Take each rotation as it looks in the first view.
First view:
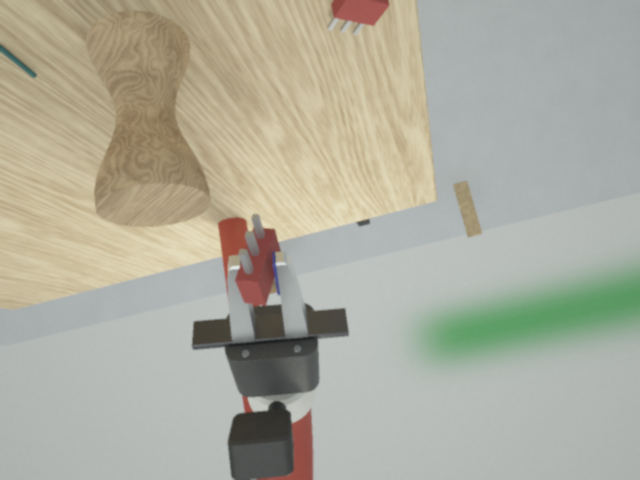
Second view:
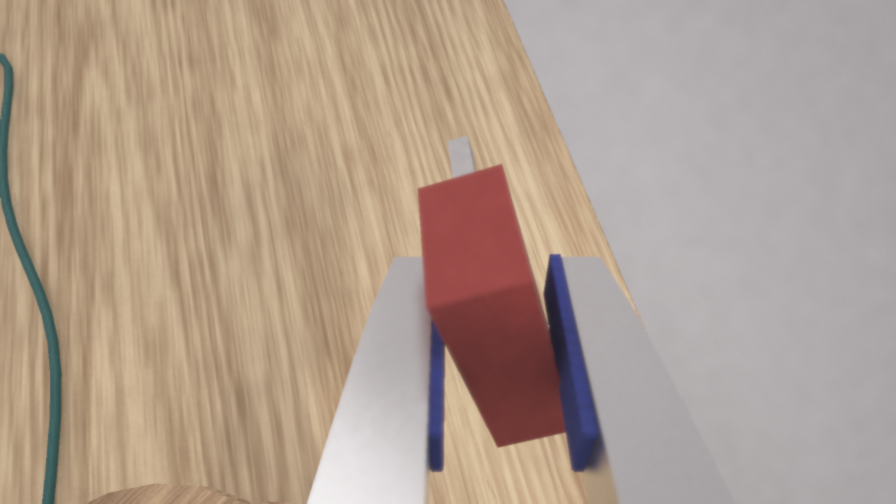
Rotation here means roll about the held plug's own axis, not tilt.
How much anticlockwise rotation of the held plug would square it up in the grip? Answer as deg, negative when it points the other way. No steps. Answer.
17

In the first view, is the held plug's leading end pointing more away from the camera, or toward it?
Toward
